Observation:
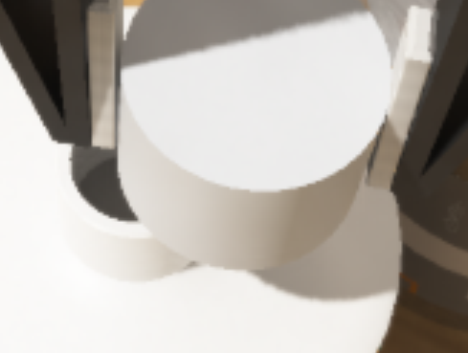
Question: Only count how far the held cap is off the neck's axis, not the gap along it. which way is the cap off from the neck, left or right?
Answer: right
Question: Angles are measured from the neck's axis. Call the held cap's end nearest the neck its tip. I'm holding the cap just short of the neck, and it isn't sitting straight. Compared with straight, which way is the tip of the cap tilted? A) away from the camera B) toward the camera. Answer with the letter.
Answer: A
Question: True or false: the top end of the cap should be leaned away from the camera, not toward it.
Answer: True
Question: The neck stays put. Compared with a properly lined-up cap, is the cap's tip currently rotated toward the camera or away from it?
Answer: The tip is rotated 2° away from the camera.
